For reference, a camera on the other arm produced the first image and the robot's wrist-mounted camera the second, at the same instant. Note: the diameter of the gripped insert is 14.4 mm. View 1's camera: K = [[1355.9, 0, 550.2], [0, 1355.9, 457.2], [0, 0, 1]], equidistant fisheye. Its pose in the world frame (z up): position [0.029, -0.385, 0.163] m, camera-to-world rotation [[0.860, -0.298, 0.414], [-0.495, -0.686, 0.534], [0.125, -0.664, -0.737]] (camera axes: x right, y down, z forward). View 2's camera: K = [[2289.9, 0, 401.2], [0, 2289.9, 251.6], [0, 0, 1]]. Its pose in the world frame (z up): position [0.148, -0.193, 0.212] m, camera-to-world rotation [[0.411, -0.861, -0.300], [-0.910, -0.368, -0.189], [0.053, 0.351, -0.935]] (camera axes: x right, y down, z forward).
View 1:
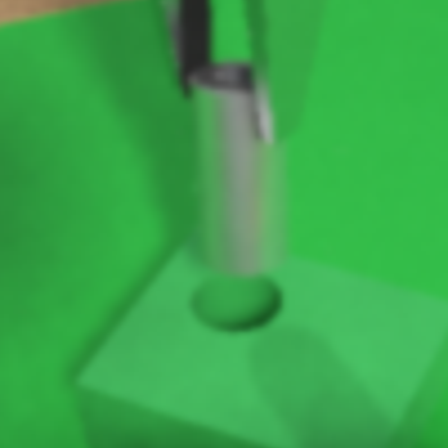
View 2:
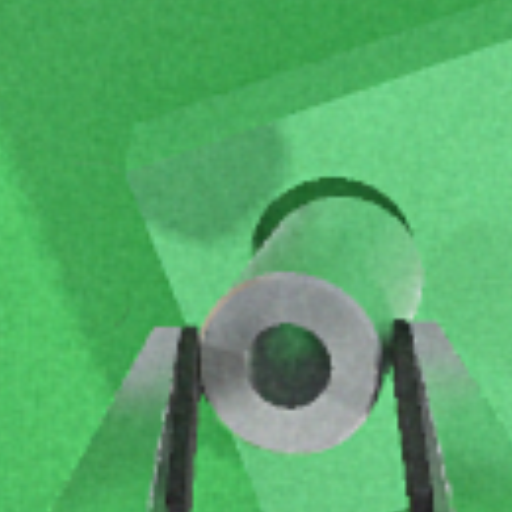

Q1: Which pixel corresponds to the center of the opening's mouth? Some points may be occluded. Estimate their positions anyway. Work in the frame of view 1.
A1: (236, 300)

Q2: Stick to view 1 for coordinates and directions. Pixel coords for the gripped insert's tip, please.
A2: (244, 254)

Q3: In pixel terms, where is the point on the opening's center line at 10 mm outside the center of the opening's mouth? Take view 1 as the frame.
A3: (234, 253)

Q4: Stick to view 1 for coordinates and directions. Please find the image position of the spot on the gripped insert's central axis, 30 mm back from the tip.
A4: (238, 77)

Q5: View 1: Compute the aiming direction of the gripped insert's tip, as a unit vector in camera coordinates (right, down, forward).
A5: [-0.08, 0.81, 0.58]

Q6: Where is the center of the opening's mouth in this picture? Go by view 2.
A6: (332, 255)

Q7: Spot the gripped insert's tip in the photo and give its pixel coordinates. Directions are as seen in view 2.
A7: (342, 276)

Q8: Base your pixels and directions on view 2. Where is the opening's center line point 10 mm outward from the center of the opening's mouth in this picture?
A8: (335, 295)

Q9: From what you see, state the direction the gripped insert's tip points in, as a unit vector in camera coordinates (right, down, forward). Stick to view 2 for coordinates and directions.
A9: [0.11, -0.21, 0.97]

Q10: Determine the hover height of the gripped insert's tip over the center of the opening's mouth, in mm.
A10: 9 mm

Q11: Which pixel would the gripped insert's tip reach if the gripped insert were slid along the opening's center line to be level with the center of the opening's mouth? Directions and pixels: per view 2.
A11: (339, 240)

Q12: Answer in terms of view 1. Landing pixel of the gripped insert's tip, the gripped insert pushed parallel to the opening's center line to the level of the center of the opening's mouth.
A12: (246, 297)

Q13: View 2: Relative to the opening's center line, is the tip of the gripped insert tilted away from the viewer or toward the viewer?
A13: away

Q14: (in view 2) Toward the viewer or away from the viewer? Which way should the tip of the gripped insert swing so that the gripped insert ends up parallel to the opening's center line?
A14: toward

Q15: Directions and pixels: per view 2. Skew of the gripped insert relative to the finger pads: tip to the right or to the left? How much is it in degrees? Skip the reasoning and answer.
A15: right, 9.2°

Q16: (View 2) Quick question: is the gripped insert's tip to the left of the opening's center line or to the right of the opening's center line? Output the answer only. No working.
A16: right

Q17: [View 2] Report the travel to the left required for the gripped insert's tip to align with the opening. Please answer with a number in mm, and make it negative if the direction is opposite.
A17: 1

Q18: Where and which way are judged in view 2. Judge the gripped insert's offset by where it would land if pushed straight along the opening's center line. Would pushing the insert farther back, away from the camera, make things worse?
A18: No

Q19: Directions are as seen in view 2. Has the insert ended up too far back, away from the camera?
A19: No

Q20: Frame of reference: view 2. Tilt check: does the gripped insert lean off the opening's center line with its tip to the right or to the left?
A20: right

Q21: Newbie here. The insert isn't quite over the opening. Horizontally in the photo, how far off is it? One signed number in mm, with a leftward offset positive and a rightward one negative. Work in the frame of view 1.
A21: -2 mm

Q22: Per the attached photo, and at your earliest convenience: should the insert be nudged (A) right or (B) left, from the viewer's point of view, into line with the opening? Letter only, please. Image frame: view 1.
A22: B
